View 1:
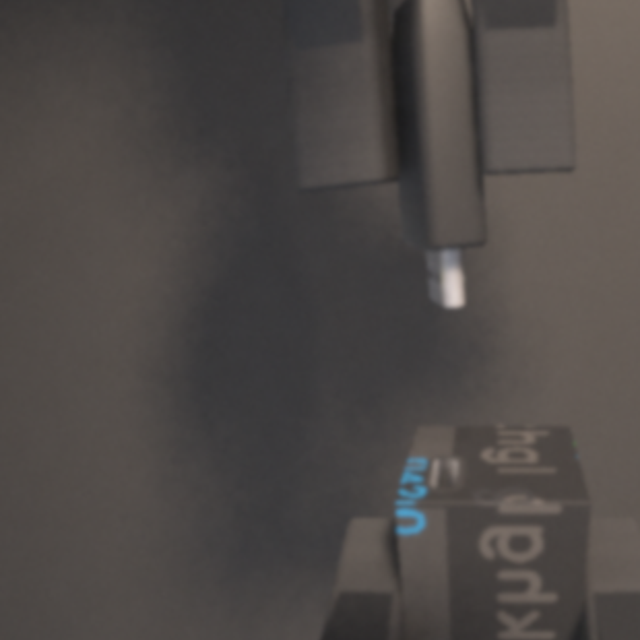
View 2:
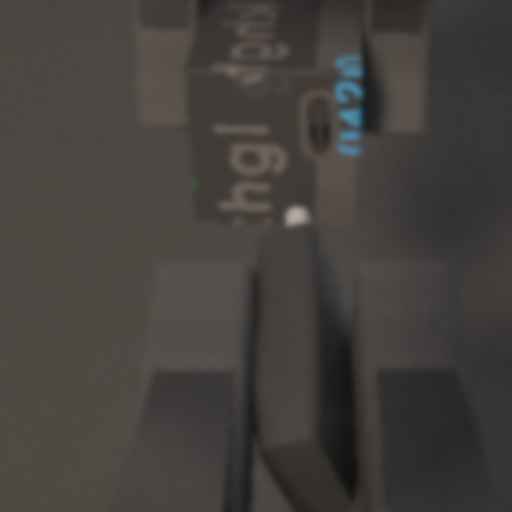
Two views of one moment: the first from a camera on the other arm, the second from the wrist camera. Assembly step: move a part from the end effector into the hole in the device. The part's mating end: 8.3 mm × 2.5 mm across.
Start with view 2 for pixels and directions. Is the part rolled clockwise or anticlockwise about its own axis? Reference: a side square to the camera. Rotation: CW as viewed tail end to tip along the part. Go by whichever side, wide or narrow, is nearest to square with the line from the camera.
Anticlockwise
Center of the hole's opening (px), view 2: x=319, y=125

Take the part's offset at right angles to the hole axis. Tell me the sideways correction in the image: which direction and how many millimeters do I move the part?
Right, 1 mm
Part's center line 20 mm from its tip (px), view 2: x=306, y=357

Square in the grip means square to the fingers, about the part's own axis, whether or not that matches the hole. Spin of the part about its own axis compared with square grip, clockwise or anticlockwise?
Anticlockwise
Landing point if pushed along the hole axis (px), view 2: x=314, y=134

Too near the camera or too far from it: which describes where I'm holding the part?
Too far from it.

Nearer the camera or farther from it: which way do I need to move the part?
Nearer the camera.
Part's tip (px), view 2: x=306, y=233
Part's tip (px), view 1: x=447, y=302
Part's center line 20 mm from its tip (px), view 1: x=434, y=132
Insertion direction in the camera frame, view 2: [0.06, -0.57, 0.82]
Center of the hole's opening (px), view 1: x=444, y=472
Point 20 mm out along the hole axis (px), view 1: x=440, y=317

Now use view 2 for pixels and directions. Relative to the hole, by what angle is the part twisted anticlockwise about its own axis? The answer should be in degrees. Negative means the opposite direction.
20
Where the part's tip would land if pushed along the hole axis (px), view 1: x=450, y=468

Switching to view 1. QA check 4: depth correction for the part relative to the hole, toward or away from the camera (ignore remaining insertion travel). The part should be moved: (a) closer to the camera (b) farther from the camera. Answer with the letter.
a

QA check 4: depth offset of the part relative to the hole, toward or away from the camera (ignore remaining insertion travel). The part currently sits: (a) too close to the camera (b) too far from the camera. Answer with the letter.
b
